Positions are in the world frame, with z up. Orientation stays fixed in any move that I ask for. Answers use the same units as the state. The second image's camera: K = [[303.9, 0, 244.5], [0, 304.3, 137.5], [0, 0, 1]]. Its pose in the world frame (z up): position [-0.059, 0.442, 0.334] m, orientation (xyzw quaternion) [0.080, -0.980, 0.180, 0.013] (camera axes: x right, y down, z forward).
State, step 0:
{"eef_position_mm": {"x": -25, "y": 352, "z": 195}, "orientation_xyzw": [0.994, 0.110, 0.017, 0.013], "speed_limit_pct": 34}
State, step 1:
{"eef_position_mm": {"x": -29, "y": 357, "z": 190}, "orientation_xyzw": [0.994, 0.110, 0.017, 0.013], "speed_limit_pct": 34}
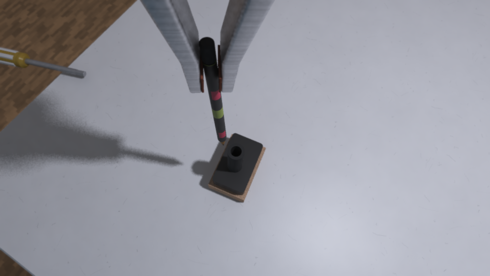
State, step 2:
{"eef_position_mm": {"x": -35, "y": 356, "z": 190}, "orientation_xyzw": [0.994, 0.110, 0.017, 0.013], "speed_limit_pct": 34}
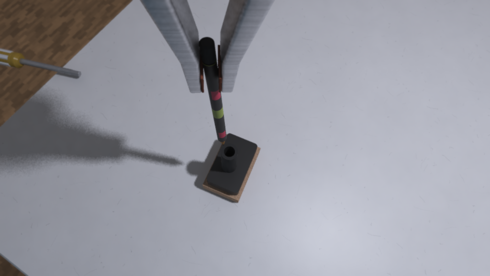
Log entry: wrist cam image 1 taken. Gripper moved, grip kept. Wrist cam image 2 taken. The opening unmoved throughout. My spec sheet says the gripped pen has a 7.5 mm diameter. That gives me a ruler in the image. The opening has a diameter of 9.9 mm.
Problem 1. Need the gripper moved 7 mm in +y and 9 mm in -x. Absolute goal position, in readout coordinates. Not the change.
{"x": -44, "y": 363, "z": 190}

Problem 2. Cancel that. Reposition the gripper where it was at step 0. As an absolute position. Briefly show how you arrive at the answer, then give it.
Now at {"x": -35, "y": 356, "z": 190}
Move by {"x": 10, "y": -4, "z": 5}
x: -35 + 10 = -25
y: 356 - 4 = 352
z: 190 + 5 = 195
=> {"x": -25, "y": 352, "z": 195}
